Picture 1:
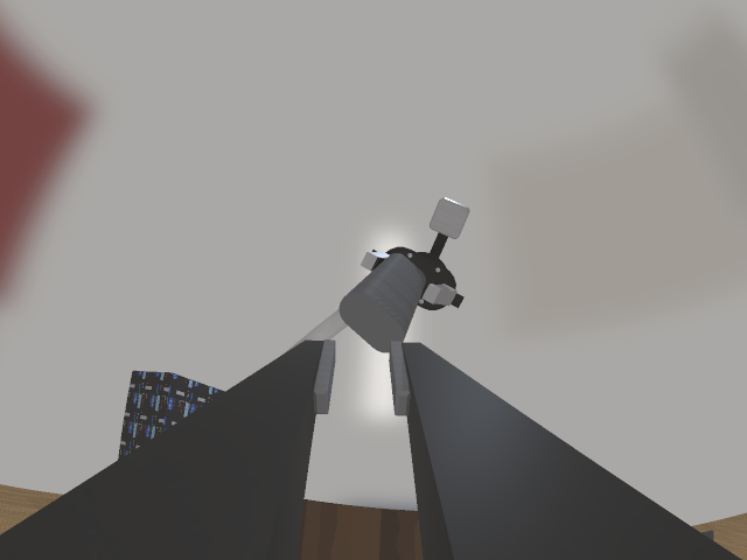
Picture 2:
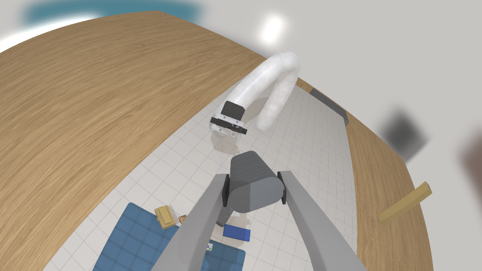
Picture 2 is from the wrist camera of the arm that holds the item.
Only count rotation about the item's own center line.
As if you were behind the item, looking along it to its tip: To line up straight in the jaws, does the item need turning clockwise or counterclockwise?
clockwise
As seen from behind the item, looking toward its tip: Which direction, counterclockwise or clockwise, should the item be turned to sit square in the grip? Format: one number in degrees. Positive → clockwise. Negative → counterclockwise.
16
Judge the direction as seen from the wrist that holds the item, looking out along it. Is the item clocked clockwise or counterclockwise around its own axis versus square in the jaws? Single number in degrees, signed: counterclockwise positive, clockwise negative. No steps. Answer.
16
